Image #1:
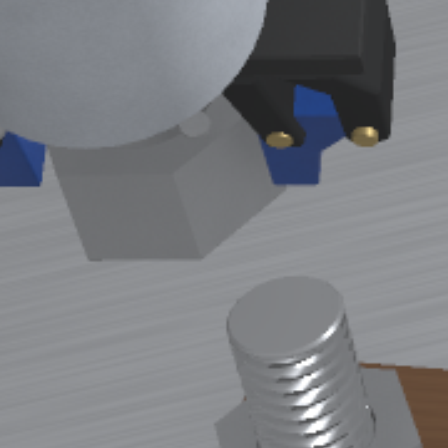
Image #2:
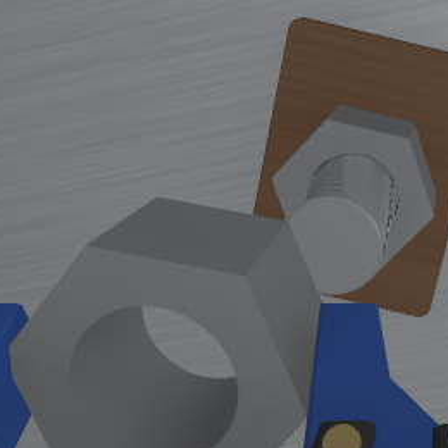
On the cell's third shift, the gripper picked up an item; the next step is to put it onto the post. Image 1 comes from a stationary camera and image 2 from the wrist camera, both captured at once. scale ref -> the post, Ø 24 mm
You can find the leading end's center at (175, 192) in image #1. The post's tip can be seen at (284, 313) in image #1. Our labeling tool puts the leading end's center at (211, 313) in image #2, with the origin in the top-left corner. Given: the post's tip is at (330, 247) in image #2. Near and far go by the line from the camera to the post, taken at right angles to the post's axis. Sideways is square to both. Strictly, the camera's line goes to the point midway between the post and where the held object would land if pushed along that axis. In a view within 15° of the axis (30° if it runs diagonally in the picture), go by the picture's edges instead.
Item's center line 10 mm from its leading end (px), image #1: (161, 151)
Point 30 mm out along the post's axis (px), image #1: (252, 195)
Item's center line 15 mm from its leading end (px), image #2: (170, 364)
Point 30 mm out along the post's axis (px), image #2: (298, 318)
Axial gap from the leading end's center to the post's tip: 0.0313 m
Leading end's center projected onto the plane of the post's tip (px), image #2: (263, 240)
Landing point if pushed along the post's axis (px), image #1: (211, 315)

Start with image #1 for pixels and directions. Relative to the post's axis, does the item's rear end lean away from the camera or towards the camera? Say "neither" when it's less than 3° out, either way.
neither

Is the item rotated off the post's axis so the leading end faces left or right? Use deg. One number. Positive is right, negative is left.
+2

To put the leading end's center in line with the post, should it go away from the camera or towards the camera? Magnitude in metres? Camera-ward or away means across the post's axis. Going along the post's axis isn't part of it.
0.0055 m towards
